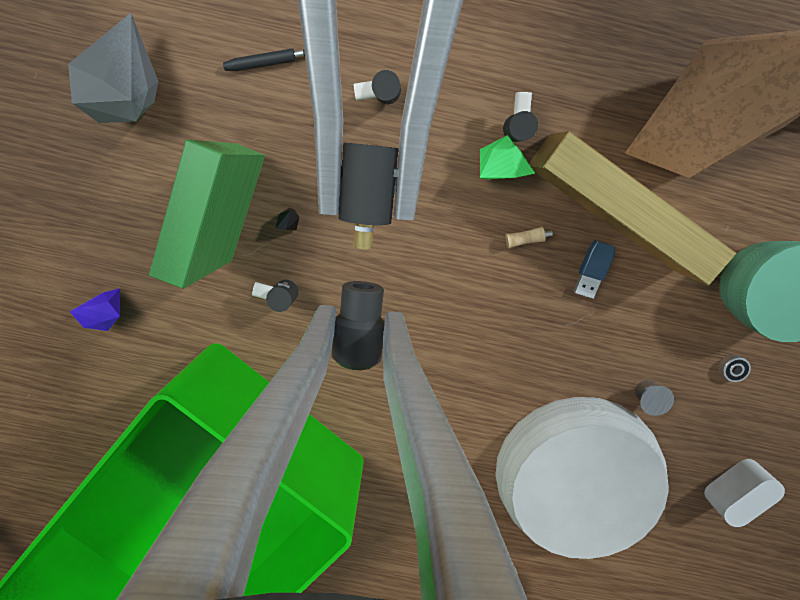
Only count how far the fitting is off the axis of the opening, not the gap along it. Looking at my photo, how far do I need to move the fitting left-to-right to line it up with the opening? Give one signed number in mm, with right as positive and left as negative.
+1.2 mm

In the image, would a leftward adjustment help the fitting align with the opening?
No

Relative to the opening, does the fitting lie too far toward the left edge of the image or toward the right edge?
It lies too far toward the left edge.
